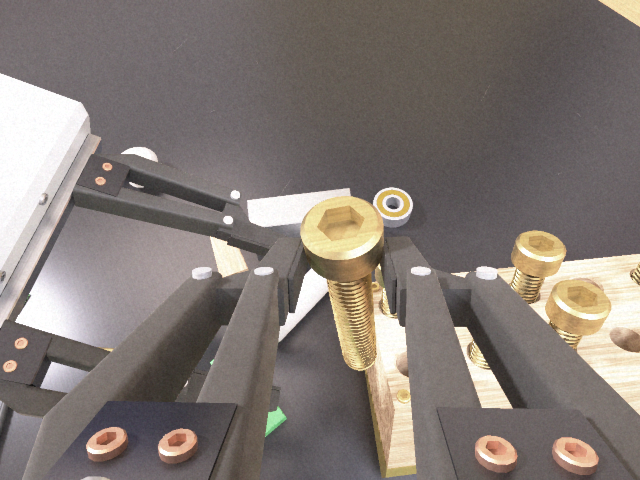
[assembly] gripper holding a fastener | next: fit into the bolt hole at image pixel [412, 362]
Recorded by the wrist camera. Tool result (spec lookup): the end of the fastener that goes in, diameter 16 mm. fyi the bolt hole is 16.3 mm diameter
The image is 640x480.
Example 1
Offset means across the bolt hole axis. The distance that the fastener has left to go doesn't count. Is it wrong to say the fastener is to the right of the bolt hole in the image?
Yes
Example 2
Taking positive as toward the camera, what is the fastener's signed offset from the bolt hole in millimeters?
+13.4 mm
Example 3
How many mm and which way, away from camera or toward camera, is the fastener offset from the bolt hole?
13.4 mm toward the camera.
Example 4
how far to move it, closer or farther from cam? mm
farther, 13.4 mm
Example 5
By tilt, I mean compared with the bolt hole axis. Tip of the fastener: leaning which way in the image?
Right
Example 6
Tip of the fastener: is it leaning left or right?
Right.
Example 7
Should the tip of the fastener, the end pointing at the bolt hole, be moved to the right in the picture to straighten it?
No
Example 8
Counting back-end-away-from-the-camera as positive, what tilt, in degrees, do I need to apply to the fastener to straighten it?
12 degrees
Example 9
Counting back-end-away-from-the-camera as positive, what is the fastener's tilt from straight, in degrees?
-12 degrees
